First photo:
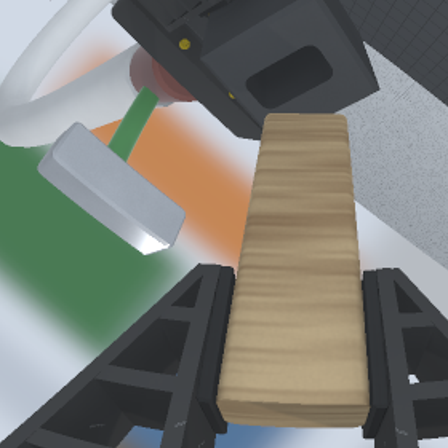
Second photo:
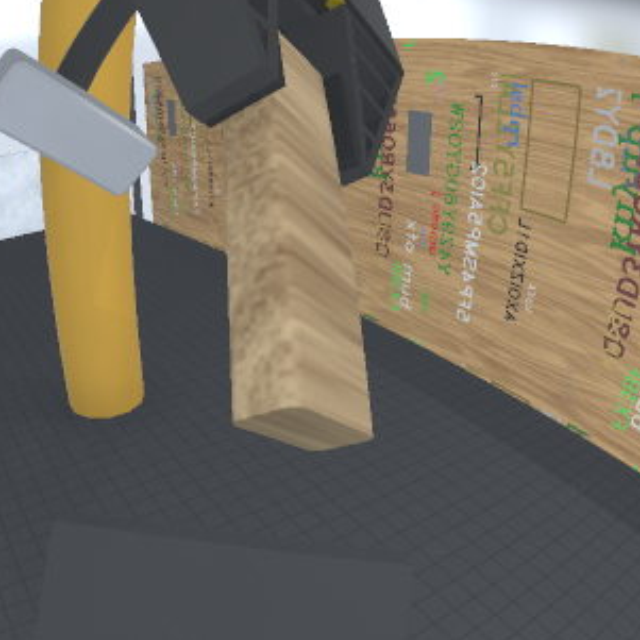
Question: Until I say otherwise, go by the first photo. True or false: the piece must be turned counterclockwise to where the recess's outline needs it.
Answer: True

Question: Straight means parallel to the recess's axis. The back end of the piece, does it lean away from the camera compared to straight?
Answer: No

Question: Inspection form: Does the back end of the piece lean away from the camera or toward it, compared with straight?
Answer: The back end leans 8.2° toward the camera.

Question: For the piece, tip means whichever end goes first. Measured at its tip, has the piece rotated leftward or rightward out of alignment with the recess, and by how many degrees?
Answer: Rightward, 5.5°

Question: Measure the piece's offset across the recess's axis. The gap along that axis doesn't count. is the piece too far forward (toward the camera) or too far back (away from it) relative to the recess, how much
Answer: too far back, 6.6 mm

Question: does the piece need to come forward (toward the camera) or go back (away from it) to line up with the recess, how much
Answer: forward, 6.6 mm

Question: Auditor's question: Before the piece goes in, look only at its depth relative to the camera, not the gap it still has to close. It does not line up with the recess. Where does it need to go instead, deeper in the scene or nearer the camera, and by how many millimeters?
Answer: Nearer the camera, 6.6 mm

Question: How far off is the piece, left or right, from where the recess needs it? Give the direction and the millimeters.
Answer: 3.5 mm right

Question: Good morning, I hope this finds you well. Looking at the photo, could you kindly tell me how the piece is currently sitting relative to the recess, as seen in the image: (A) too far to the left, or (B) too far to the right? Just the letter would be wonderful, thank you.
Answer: B
